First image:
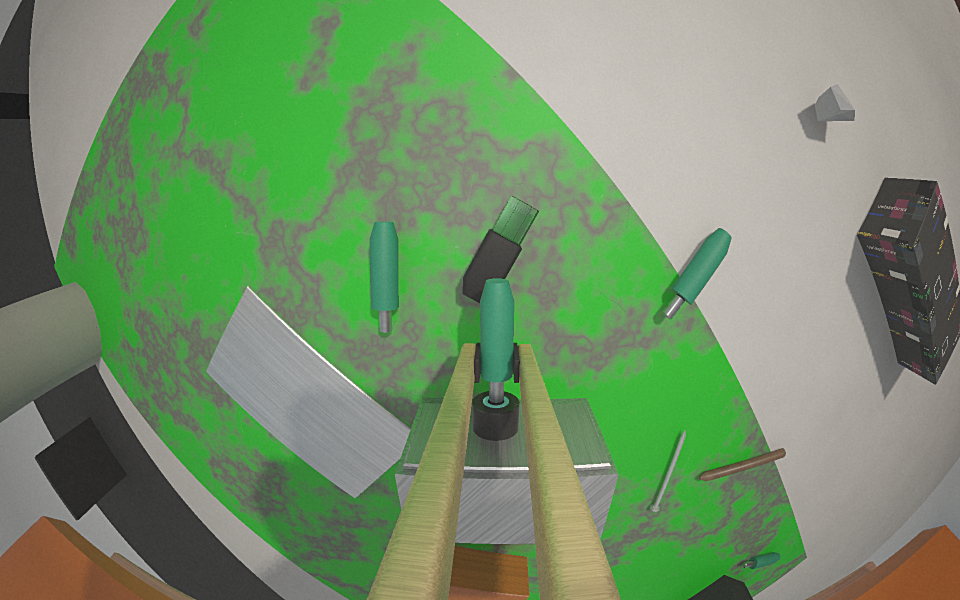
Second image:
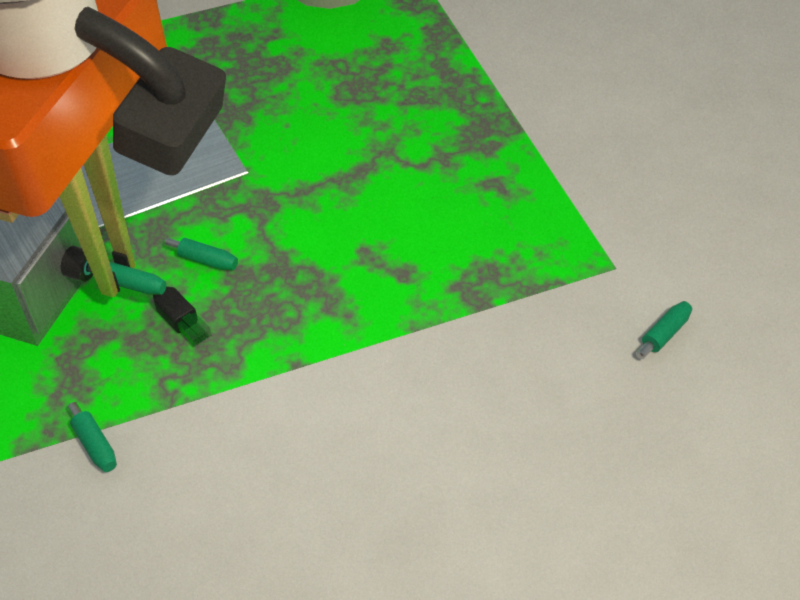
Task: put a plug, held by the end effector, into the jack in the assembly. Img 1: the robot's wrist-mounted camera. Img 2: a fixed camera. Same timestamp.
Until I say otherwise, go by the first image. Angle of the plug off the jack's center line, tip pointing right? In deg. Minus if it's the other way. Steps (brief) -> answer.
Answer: Tip at [496, 400]
30 mm back along its center line: [497, 325]
If it were straight, that would be at [497, 325]
The difference has a component of 0.0 px right
At about 2.92 px/mm, that's 0.0 / 2.92 = 0.0 mm
Its rear end leans asin(0.0 / 30) = 0° that way
Final answer: 0
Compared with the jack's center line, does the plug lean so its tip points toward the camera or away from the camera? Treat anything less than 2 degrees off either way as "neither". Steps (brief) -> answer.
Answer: If it were straight, the plug would be seen about 59° from end-on
It's seen about 59° from end-on
Its rear end leans 59 - 59 = 0°
Final answer: neither
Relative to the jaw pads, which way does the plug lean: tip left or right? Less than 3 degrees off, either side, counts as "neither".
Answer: neither
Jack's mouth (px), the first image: [495, 401]
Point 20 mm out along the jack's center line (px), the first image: [496, 352]
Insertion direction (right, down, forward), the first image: [0.01, 0.97, 0.25]
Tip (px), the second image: [89, 266]
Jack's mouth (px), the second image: [88, 266]
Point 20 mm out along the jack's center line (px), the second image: [121, 275]
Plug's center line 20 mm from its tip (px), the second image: [121, 275]
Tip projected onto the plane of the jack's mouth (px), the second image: [88, 266]
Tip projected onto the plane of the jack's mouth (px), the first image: [496, 401]
